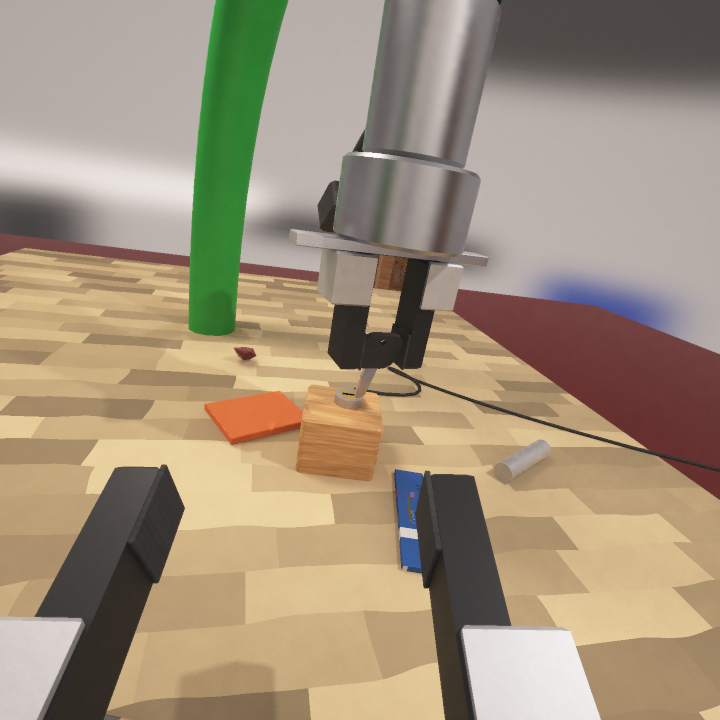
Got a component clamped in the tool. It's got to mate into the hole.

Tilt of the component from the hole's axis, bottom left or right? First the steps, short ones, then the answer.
Bottom at (356, 397)
50 mm back along its center line: (383, 340)
If it were straight, that would be at (369, 325)
The difference has a component of 14.9 px right
At about 1.67 px/mm, that's 14.9 / 1.67 = 8.9 mm
Its top leans asin(8.9 / 50) = 10° that way, so its bottom points left
Answer: Left
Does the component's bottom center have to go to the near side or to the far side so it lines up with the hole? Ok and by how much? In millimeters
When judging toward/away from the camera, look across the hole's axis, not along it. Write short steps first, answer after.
Bottom at (356, 397), hole at (349, 394)
Gap along the axis ≈ 2.1 mm
Pushed straight in, it lands at (356, 399)
Its miss has a component of 4.1 px to the near side
Scale that way ≈ 0.68 px/mm
Offset = 4.1 / 0.68 = 6.0 mm
Answer: 6.0 mm to the far side
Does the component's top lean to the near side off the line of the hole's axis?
Yes
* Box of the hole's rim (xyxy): [342, 392, 356, 396]
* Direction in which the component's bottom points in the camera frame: [-0.30, 0.72, 0.63]
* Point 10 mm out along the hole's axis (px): (351, 381)
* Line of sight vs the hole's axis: 63°
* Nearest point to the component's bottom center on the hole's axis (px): (350, 391)
